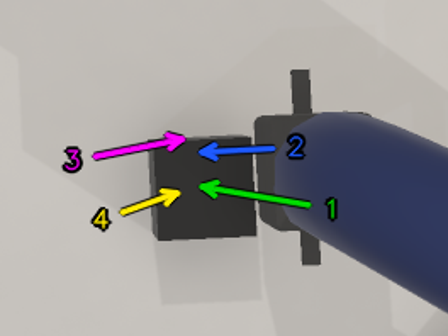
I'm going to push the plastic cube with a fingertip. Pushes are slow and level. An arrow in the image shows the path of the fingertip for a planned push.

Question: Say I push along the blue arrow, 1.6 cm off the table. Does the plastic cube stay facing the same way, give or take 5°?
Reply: No
